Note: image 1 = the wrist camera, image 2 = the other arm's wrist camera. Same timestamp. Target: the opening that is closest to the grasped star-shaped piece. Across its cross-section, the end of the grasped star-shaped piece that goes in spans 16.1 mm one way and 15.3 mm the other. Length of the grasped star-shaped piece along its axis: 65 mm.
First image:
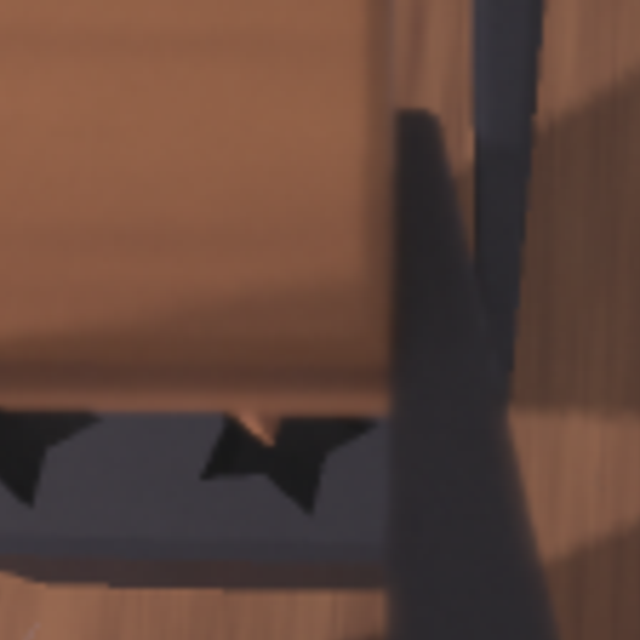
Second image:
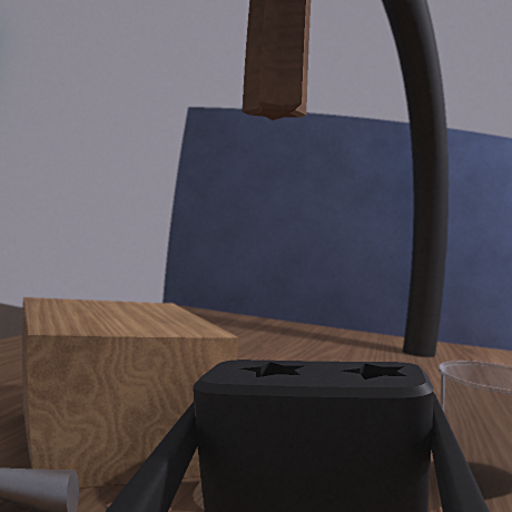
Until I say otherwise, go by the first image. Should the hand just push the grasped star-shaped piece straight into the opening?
Yes. It's lined up and straight, so guide it straight in.
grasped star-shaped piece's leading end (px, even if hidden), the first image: (234, 326)
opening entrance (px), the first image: (281, 422)
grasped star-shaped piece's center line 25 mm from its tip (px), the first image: (203, 263)
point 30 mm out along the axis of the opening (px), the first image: (261, 383)
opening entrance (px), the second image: (274, 369)
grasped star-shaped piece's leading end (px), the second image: (275, 114)
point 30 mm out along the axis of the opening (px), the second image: (273, 244)
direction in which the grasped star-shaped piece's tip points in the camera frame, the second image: [-0.01, 1.00, 0.10]
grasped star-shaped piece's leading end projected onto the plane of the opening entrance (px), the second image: (274, 369)
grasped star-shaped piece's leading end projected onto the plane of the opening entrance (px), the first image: (281, 422)

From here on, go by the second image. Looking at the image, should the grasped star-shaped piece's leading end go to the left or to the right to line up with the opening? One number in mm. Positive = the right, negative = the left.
0
